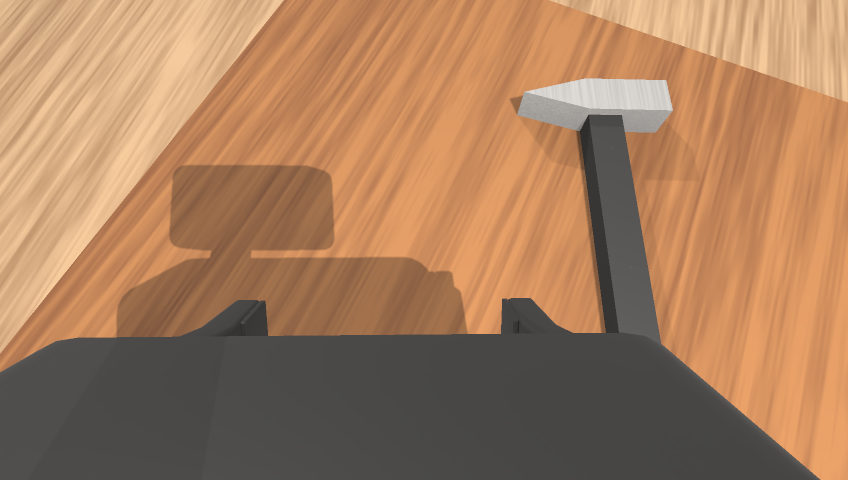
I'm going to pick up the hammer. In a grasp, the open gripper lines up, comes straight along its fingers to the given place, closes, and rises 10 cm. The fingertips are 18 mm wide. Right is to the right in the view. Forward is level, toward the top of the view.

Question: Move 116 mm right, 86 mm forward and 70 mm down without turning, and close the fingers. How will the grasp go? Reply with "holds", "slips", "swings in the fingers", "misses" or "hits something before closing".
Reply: holds

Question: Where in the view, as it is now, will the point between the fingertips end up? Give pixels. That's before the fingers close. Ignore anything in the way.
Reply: [618, 192]

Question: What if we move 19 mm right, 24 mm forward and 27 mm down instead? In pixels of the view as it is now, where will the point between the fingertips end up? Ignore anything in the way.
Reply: [439, 279]

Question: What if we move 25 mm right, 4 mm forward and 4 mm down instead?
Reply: [459, 317]

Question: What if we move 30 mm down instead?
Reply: [389, 342]

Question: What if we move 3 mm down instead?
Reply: [385, 327]

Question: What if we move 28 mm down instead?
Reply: [390, 341]

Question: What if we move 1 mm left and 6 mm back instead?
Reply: [379, 345]

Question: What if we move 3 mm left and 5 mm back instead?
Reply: [376, 340]
